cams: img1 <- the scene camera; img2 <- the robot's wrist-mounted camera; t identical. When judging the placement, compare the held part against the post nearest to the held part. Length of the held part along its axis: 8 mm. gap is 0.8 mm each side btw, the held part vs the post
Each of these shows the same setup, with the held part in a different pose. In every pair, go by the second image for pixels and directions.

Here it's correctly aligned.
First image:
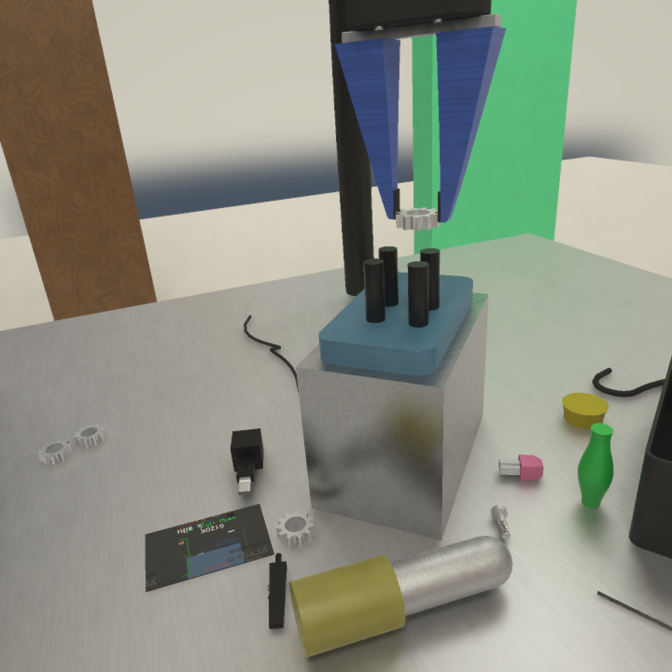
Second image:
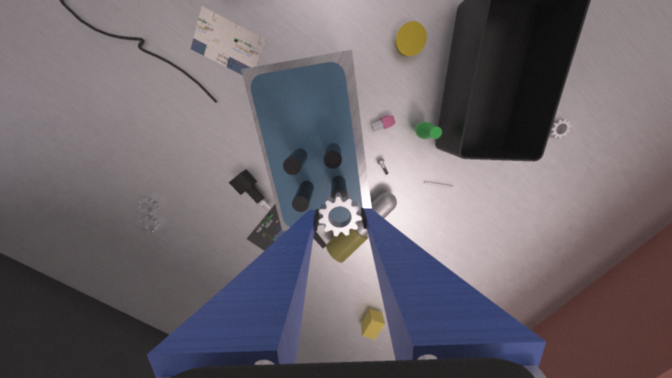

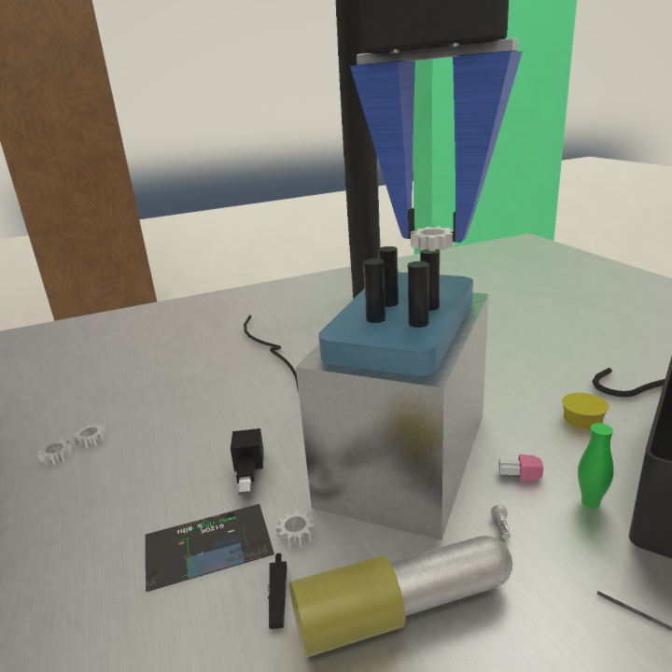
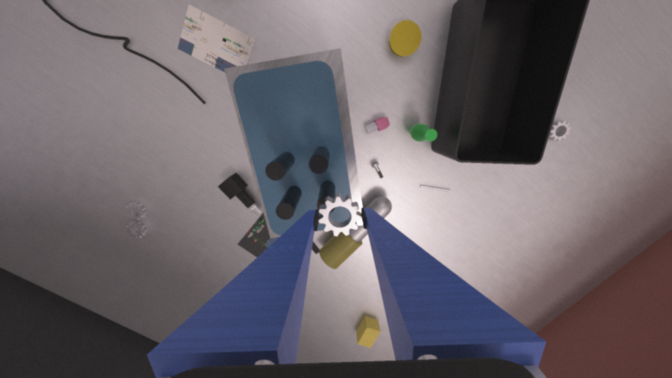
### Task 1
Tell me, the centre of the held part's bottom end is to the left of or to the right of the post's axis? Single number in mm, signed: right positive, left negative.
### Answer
9.8
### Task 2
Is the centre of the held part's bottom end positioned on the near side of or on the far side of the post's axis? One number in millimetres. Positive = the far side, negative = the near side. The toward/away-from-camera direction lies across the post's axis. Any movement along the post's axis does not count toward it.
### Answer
-1.1
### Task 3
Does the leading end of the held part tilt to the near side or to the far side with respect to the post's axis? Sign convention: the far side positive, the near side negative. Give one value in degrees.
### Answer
-0.4
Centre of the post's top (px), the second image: [326, 205]

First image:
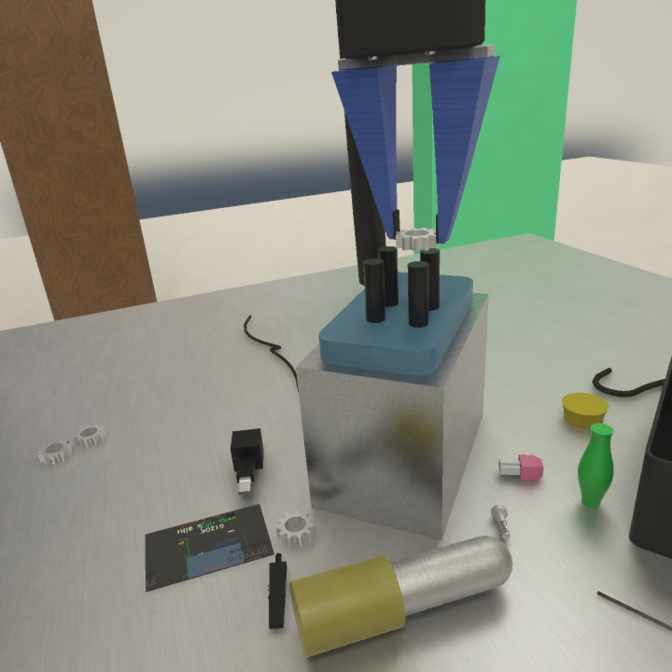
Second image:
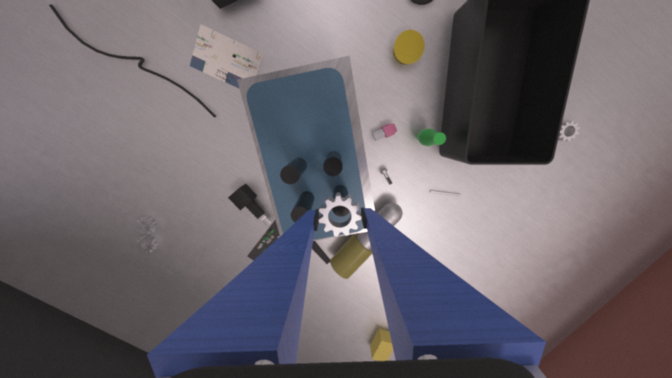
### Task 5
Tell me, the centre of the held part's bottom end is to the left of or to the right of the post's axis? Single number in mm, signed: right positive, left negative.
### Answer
-1.1
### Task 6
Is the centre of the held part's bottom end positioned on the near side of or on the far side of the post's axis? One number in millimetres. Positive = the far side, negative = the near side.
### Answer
-1.3
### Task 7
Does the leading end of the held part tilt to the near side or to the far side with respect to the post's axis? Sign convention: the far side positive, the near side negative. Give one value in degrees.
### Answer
0.0
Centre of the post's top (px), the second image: [341, 207]
